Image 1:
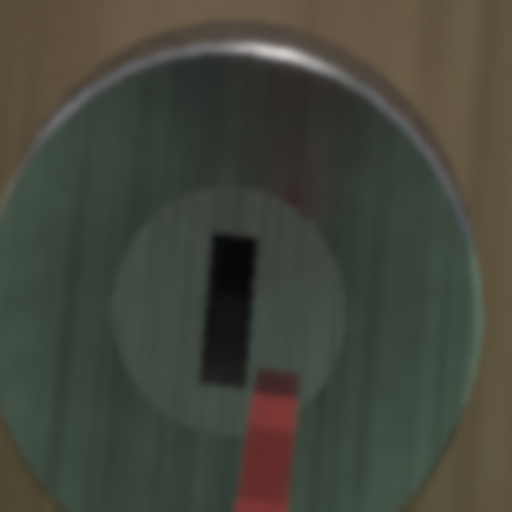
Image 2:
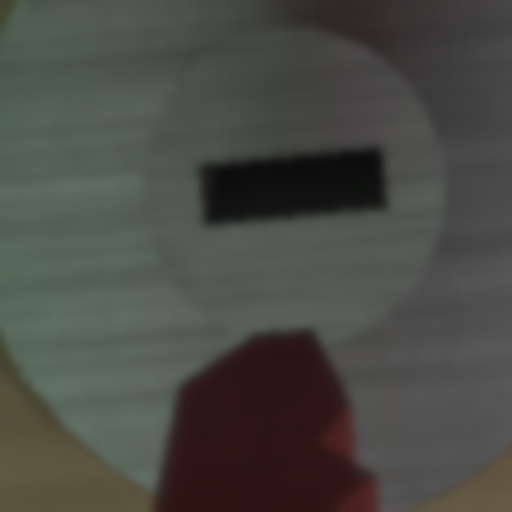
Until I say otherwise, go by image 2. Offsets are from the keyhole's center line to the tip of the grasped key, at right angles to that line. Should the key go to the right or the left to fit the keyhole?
It should go to the left.
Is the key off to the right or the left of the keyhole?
It's off to the right.
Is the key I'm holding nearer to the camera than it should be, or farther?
It's farther than it should be.
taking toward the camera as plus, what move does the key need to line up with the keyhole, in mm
+3.3 mm
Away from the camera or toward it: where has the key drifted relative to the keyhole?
Away from it
